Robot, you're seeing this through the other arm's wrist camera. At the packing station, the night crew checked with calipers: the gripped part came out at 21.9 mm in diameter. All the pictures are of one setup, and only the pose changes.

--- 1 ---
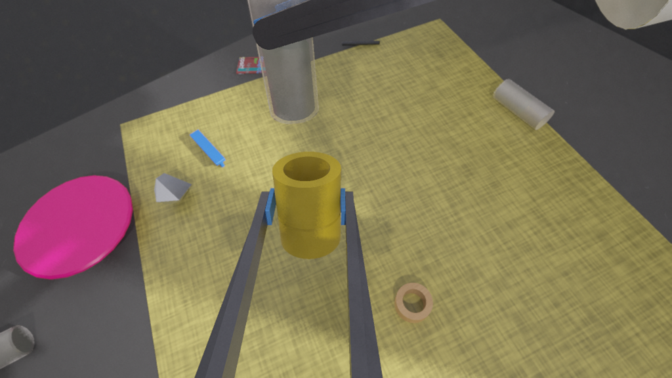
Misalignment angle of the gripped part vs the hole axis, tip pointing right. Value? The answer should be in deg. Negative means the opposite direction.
3.3
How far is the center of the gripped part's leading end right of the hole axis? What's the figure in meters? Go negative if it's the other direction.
-0.004
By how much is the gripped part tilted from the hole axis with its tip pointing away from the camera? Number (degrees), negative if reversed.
9.4
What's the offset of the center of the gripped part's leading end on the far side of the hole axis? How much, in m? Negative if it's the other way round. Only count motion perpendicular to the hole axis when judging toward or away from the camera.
0.005
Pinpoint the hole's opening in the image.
[306, 168]
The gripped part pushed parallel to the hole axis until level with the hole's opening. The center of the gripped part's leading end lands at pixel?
[298, 163]
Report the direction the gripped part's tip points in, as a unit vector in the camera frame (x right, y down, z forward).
[0.04, 0.71, 0.70]
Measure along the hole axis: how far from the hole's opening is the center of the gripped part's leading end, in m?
0.027 m

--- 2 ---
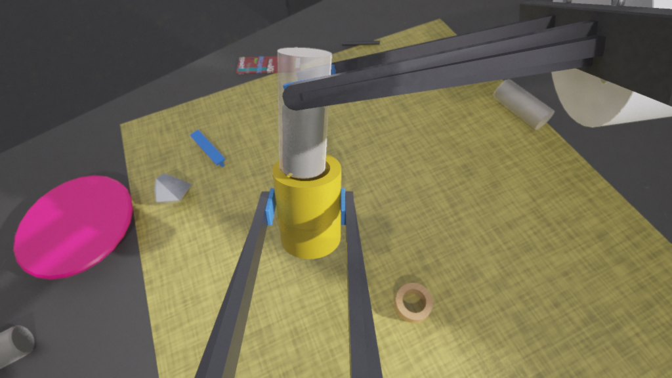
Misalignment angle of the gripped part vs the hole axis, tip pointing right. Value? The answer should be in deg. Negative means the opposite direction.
-4.5
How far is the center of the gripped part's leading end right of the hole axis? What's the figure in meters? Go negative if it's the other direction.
-0.002
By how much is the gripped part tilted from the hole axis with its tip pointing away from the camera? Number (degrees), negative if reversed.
-4.6
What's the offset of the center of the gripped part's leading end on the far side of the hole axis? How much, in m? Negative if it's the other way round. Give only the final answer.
-0.002
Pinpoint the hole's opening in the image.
[306, 168]
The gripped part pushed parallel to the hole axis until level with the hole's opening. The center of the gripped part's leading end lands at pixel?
[302, 170]
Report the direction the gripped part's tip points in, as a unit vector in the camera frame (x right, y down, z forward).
[-0.07, 0.86, 0.50]
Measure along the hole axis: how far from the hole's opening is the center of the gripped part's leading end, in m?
0.001 m

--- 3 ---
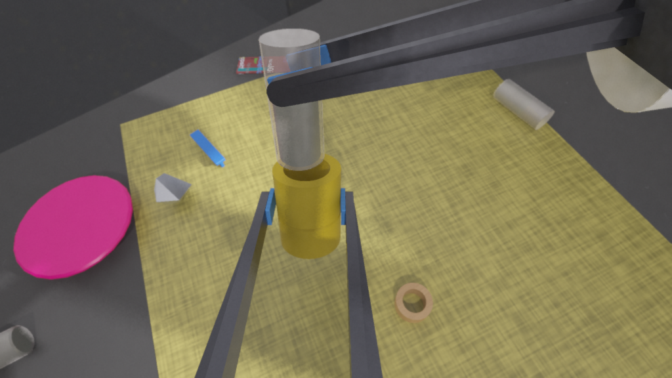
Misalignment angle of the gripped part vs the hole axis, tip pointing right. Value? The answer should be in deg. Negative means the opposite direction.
1.2
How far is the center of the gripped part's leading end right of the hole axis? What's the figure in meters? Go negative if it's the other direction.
-0.003
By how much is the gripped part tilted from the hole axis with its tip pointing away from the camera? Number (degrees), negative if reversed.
4.6
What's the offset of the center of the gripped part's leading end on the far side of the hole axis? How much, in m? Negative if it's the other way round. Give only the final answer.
-0.006
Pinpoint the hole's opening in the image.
[306, 168]
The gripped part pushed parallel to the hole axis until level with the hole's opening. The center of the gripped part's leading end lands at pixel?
[301, 174]
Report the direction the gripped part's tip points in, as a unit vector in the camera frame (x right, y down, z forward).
[0.01, 0.77, 0.64]
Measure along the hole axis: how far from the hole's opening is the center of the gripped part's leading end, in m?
0.009 m

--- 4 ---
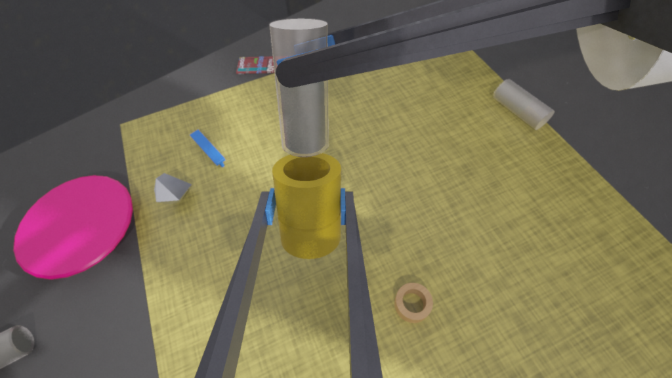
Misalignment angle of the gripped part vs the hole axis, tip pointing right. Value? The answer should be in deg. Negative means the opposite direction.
0.0
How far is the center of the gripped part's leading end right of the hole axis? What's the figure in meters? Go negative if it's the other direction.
0.000
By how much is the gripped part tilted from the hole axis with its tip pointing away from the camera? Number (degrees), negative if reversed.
0.0
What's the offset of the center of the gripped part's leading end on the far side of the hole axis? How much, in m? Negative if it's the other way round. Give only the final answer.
0.000
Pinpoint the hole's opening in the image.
[306, 168]
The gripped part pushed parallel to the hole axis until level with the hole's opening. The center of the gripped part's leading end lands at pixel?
[306, 168]
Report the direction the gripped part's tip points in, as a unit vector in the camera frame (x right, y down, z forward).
[0.00, 0.82, 0.57]
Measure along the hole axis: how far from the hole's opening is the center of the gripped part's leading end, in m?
0.012 m
